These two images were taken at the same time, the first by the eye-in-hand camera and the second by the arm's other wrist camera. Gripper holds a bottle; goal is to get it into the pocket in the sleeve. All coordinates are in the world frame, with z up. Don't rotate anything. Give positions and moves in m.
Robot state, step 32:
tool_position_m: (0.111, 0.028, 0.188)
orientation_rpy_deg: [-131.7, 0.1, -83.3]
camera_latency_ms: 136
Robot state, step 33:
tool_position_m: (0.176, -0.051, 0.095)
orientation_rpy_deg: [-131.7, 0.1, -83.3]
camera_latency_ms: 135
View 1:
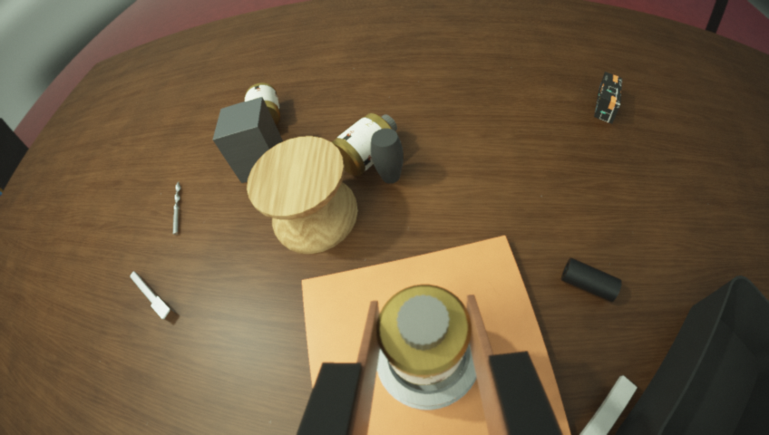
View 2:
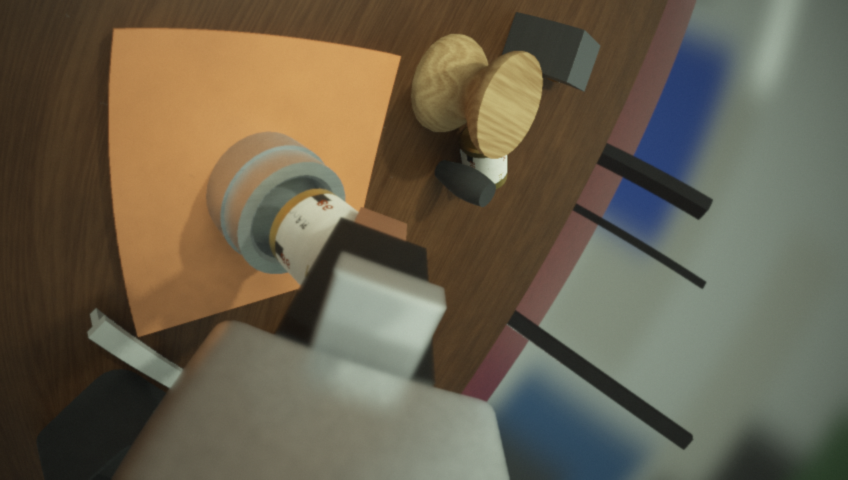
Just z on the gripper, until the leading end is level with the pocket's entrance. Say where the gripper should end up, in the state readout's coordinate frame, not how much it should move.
(0.176, -0.051, 0.087)
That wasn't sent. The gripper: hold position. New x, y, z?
(0.176, -0.051, 0.095)
